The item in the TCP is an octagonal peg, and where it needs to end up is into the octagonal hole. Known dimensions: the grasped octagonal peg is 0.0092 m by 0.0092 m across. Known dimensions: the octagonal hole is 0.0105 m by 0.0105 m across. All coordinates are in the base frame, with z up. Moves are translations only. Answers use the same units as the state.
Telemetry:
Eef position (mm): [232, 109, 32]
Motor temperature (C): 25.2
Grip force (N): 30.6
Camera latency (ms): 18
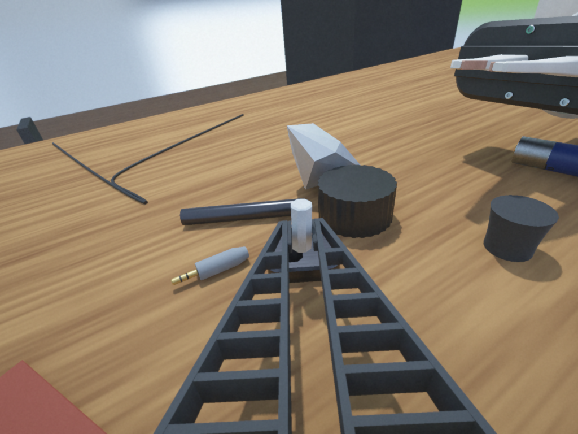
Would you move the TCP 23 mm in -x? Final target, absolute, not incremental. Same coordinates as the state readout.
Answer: [209, 109, 32]
